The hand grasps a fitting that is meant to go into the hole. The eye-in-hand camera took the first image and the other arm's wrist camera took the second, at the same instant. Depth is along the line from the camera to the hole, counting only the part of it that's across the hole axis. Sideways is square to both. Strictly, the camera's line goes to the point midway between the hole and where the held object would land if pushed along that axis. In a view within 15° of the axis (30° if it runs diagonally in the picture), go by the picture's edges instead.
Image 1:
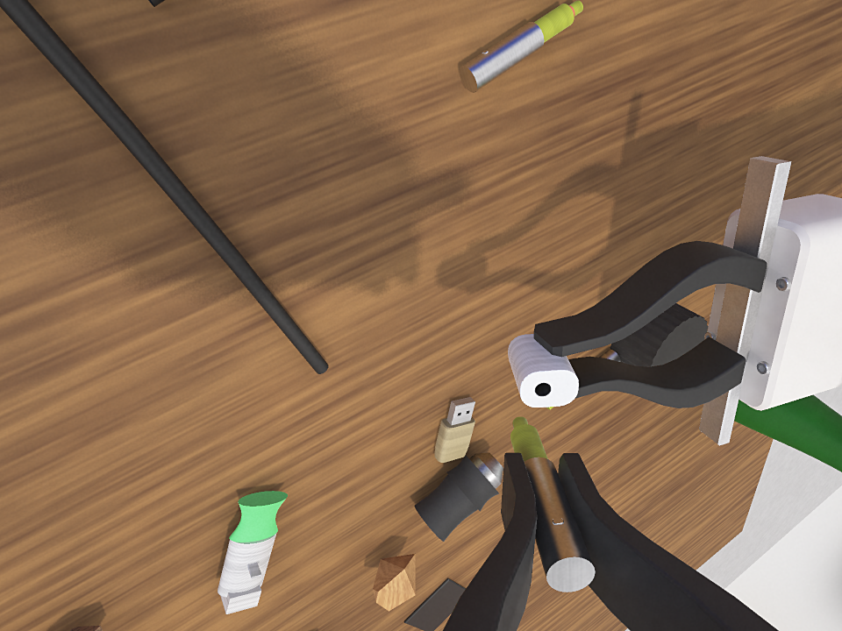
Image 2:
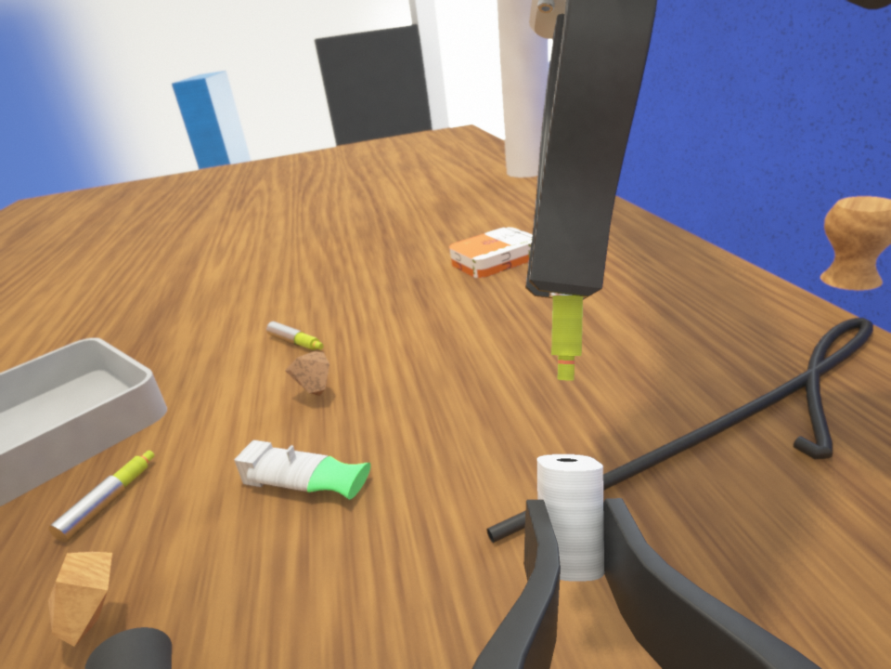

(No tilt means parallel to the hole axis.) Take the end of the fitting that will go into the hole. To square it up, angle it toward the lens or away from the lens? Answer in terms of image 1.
Toward the lens
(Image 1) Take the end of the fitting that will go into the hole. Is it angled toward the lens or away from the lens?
Away from the lens
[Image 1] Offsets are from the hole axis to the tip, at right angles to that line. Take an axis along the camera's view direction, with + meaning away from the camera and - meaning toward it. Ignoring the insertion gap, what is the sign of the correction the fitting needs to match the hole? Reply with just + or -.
+
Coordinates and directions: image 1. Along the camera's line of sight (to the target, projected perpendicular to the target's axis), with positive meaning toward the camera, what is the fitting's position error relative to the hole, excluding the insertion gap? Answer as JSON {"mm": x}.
{"mm": 5}
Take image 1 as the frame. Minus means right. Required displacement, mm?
-10 mm
